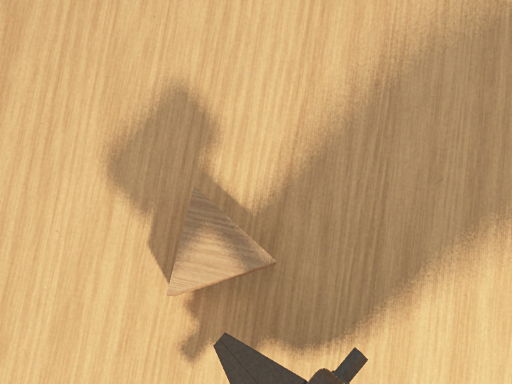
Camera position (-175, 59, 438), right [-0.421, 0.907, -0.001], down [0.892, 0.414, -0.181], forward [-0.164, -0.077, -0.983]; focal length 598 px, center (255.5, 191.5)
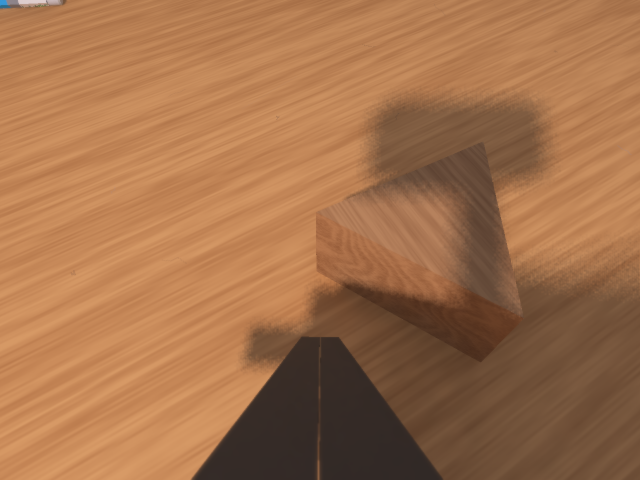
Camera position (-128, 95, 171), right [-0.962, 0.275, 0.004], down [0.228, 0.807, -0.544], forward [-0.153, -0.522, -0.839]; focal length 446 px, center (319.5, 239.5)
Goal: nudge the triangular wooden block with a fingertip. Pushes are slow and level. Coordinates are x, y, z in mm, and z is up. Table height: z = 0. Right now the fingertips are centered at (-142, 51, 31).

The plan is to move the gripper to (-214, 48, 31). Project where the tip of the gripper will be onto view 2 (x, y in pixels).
(518, 292)

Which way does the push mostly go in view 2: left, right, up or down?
right

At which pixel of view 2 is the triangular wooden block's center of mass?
(426, 248)

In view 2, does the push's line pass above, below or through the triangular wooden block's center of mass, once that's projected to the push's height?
Below it

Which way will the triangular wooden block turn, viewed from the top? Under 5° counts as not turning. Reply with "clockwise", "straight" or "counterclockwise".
counterclockwise
